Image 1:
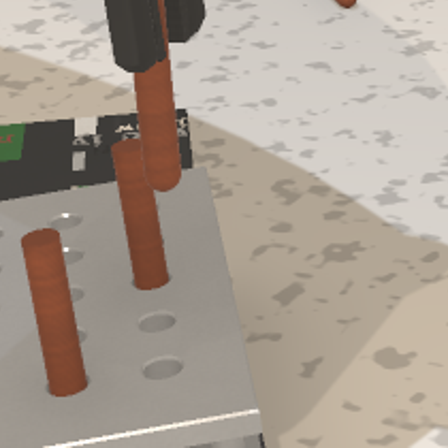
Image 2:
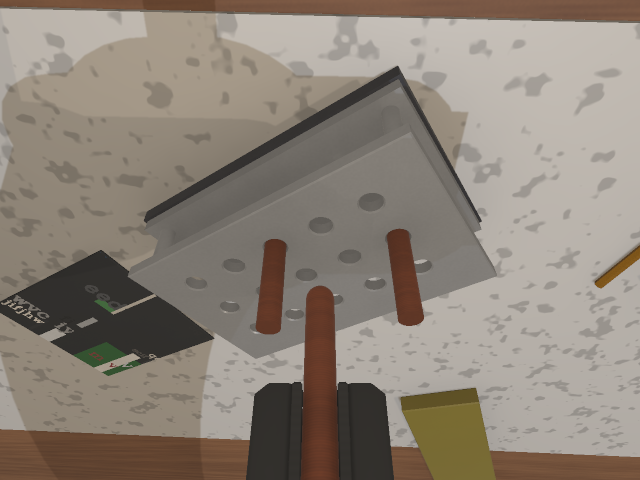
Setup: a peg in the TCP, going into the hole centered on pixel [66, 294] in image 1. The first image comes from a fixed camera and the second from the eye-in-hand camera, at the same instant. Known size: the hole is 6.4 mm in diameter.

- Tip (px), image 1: (164,189)
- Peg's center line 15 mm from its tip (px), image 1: (155,105)
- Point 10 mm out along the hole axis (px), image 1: (56,244)
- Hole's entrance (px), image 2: (306,275)
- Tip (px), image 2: (320,289)
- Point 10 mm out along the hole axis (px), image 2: (305,303)
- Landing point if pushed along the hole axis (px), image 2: (320,210)
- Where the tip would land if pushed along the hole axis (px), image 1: (186,324)

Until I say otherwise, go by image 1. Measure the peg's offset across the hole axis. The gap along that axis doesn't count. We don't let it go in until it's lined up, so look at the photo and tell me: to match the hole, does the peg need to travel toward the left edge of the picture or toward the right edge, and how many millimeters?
Toward the left edge, 19 mm

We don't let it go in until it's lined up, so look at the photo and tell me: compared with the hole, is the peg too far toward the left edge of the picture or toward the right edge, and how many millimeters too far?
Toward the right edge, 19 mm

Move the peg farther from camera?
Yes

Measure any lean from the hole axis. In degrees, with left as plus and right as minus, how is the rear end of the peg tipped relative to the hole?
-3°

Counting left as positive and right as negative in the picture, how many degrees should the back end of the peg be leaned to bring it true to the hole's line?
3°

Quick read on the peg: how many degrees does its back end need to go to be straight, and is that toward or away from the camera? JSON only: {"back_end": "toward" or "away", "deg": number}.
{"back_end": "away", "deg": 2}

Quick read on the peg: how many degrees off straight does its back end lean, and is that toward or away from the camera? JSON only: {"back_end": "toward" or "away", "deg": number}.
{"back_end": "toward", "deg": 2}

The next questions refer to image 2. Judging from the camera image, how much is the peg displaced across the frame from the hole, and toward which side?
4 mm toward the right

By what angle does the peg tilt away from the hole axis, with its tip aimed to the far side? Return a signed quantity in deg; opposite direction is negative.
4
